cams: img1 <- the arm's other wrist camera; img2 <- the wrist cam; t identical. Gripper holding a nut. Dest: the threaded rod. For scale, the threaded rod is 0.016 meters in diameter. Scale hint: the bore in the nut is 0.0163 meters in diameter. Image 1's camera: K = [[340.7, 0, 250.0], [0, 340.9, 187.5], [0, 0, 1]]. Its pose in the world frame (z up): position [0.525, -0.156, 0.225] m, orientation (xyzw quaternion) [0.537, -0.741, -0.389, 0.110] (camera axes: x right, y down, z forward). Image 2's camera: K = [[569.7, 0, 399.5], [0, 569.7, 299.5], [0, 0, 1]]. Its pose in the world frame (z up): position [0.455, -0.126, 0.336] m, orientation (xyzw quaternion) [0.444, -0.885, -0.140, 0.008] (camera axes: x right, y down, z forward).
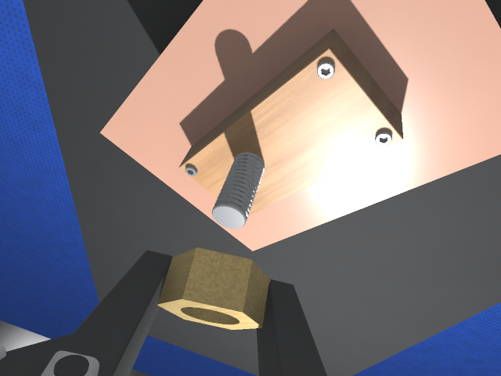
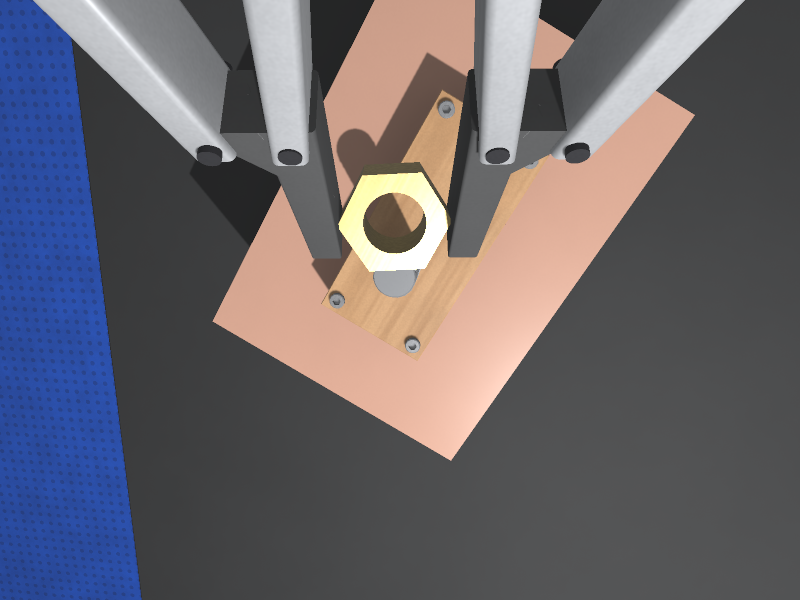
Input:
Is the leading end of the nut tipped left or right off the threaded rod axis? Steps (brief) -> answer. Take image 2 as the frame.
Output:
Leading end at (394, 209)
10 mm back along its center line: (394, 219)
If it were straight, that would be at (389, 213)
The difference has a component of 4.5 px right
At about 3.78 px/mm, that's 4.5 / 3.78 = 1.2 mm
Its back end leans asin(1.2 / 10) = 7° that way, so its leading end points left
Answer: left
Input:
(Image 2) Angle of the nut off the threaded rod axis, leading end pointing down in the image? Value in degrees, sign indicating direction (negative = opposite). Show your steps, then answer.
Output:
Leading end at (394, 209)
10 mm back along its center line: (394, 219)
If it were straight, that would be at (389, 213)
The difference has a component of 6.5 px down in the image
At about 3.83 px/mm, that's 6.5 / 3.83 = 1.7 mm
Its back end leans asin(1.7 / 10) = 10° that way, so its leading end points up in the image
Answer: -10
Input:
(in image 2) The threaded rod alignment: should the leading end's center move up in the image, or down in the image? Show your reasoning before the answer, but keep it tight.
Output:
Leading end at (394, 209), threaded rod at (394, 277)
Gap along the axis ≈ 38.5 mm
Pushed straight on, it lands at (407, 198)
Its miss has a component of 79.2 px up in the image
Scale that way ≈ 2.84 px/mm
Offset = 79.2 / 2.84 = 27.9 mm
Answer: down
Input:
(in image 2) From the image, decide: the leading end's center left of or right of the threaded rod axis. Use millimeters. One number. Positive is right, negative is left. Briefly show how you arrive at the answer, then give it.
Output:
Leading end at (394, 209), threaded rod at (394, 277)
Gap along the axis ≈ 38.5 mm
Pushed straight on, it lands at (407, 198)
Its miss has a component of 13.7 px right
Scale that way ≈ 2.84 px/mm
Offset = 13.7 / 2.84 = 4.8 mm
Answer: +4.8
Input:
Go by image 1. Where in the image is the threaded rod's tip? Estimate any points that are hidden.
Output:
(228, 217)
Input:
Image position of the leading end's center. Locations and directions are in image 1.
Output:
(221, 268)
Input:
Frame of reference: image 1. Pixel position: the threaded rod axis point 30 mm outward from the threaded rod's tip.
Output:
(204, 279)
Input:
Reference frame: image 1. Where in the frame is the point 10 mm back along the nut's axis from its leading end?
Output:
(213, 302)
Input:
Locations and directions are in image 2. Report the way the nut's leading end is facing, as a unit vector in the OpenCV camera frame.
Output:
[-0.01, -0.42, 0.91]
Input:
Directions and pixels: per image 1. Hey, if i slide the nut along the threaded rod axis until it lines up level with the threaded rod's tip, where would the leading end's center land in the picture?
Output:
(253, 178)
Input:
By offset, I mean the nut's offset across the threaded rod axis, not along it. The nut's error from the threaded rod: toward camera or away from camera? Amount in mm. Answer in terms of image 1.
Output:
Toward camera, 28.1 mm.
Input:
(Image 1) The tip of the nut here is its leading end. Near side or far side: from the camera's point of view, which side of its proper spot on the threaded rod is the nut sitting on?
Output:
Near side
